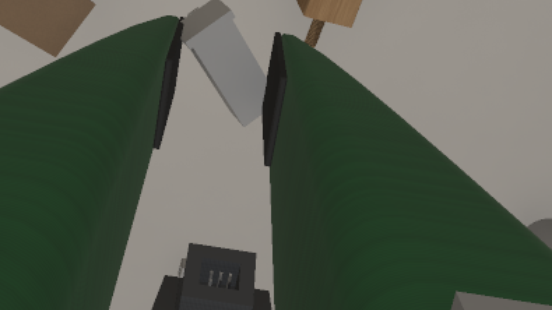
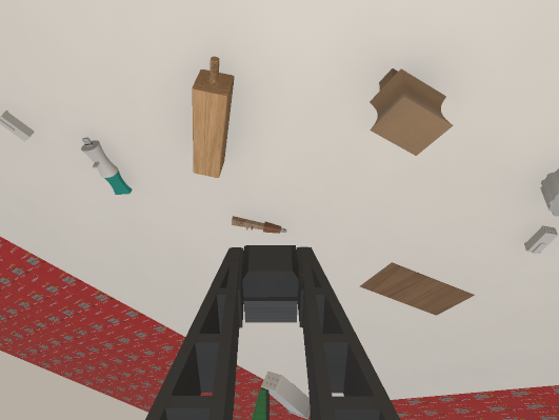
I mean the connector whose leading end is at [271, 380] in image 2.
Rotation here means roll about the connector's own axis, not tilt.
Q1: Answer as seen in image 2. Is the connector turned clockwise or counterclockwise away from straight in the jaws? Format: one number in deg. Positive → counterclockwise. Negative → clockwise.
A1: -32
